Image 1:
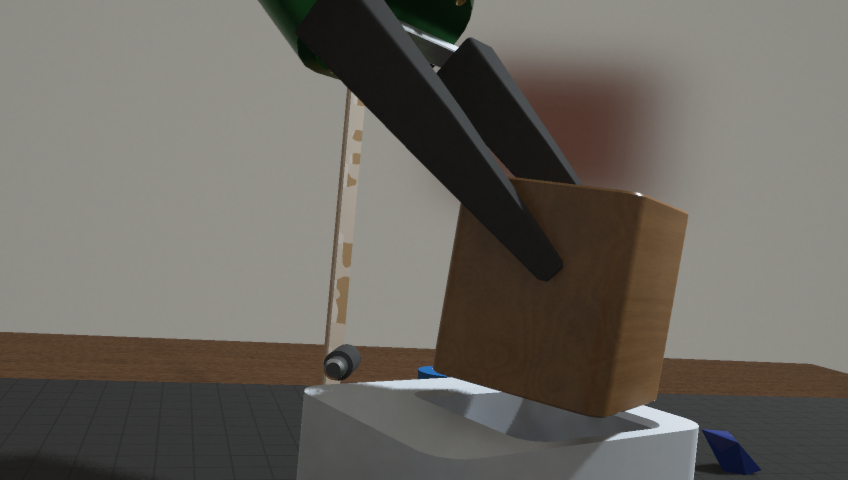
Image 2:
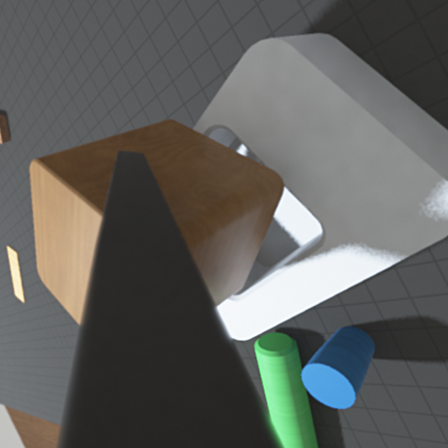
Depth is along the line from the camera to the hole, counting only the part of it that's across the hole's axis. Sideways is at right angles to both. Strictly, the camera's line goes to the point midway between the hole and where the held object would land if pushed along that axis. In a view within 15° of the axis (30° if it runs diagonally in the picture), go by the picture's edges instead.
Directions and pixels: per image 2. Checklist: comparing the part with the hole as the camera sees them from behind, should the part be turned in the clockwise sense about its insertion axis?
Yes

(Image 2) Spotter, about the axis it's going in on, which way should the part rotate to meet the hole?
Clockwise

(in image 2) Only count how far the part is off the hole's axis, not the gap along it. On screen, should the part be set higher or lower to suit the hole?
lower

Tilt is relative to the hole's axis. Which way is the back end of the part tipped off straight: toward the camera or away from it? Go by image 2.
The back end is tipped away from the camera.

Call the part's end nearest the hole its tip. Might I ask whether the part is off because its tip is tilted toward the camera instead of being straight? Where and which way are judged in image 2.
Yes

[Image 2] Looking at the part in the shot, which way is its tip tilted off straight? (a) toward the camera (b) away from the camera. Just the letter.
a
